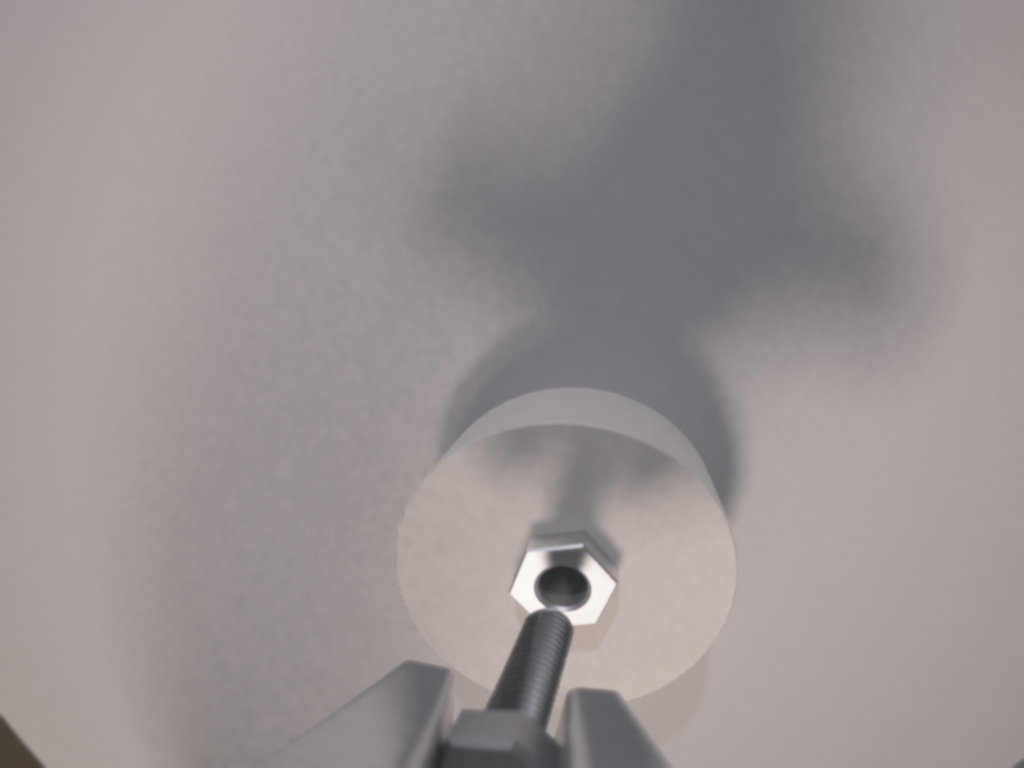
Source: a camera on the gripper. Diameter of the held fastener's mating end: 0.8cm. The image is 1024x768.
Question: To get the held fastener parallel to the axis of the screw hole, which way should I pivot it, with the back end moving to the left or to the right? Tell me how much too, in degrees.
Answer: right, 4°
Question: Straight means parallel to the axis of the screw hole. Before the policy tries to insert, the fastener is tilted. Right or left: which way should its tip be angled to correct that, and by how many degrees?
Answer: Left, 4 degrees
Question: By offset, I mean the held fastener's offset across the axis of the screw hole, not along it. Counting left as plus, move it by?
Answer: -0.9 mm
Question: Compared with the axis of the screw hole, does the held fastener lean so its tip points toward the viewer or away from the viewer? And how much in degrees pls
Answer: away, 4°
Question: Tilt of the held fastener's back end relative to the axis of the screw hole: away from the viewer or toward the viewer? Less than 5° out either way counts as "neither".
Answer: neither
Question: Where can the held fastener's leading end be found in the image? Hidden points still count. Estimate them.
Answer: (549, 627)
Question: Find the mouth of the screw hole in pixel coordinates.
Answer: (562, 589)
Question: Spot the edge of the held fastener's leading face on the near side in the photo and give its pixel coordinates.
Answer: (553, 607)
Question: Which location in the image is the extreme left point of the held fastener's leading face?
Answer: (524, 622)
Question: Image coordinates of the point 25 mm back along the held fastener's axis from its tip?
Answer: (507, 739)
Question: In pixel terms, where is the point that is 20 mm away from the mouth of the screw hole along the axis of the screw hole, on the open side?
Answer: (547, 667)
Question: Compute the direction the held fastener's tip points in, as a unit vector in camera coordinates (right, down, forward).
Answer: [0.25, -0.14, 0.96]
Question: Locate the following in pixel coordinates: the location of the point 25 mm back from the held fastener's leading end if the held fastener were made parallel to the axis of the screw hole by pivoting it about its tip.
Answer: (522, 751)
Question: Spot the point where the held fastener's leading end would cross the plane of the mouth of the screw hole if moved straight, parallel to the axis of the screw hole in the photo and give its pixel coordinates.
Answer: (556, 590)
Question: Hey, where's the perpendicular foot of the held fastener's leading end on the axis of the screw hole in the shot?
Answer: (555, 626)
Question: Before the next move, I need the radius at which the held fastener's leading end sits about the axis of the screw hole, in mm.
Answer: 1.0 mm
